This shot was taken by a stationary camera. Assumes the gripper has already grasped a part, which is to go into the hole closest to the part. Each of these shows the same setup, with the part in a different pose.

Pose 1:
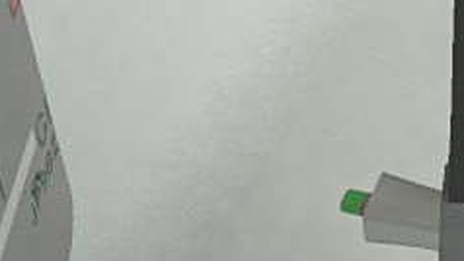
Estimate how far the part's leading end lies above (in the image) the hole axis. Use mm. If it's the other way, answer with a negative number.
+1.8

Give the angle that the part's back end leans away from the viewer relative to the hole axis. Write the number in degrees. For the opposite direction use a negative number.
-12

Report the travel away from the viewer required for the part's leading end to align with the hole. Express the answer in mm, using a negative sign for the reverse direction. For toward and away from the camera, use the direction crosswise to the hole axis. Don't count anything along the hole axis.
+2.3

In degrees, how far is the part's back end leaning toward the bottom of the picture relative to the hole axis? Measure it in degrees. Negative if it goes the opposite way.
+7

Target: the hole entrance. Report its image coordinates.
(36, 183)

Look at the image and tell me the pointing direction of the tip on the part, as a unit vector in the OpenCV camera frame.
[-0.93, -0.19, 0.31]

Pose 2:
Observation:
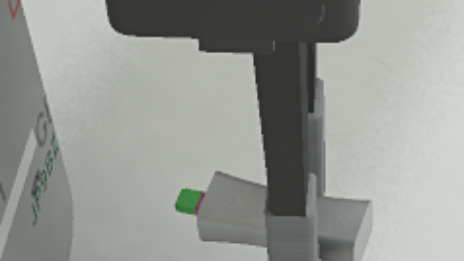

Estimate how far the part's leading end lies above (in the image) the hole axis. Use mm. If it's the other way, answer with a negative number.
-0.7

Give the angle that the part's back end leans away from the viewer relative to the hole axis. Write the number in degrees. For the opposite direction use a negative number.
-8

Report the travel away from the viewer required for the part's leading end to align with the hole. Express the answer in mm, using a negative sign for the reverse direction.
+1.5

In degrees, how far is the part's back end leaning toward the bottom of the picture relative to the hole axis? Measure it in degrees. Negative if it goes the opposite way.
+6

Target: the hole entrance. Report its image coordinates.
(36, 183)

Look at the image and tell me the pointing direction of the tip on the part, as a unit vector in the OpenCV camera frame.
[-0.96, -0.18, 0.23]

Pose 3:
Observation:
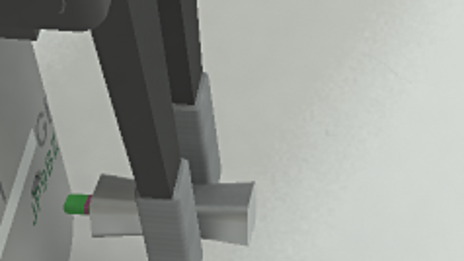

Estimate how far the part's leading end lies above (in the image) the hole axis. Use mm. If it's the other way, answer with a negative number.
-3.3

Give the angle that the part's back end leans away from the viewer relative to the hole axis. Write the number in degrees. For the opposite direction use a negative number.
+1

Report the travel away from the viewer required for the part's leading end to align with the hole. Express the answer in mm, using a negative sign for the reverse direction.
-4.6

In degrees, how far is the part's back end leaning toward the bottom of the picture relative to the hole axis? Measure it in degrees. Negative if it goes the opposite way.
-2

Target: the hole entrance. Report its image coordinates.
(36, 183)

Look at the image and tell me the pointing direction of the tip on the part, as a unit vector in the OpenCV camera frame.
[-1.00, -0.05, 0.08]

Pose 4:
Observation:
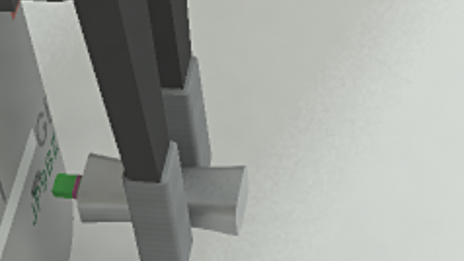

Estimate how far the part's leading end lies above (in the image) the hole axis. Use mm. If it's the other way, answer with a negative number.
0.0

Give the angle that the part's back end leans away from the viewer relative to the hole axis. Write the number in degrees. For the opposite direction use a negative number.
0

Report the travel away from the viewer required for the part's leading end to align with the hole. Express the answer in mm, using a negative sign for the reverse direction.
0.0

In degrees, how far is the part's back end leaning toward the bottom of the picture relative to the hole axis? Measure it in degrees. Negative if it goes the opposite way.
0

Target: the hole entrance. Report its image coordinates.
(36, 183)

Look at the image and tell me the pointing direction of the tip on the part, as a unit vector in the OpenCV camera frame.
[-0.99, -0.08, 0.10]
